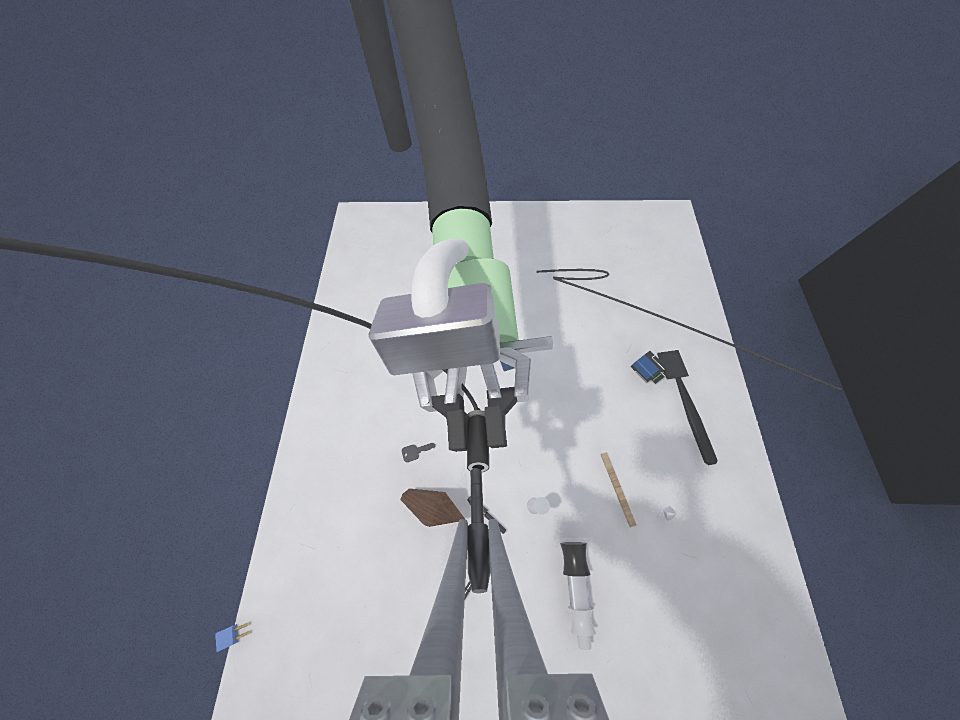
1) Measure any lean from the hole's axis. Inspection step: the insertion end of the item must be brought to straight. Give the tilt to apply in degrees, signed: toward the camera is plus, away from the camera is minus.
2°
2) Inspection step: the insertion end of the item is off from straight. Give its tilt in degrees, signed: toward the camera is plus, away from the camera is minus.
-2°
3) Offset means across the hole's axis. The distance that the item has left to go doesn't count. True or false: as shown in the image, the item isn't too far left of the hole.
False
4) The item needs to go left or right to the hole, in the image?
Right
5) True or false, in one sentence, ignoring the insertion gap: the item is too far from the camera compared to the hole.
False, it is not too far from the camera.
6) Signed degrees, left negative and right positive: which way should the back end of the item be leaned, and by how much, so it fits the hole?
-2°
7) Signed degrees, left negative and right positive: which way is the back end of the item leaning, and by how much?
+2°
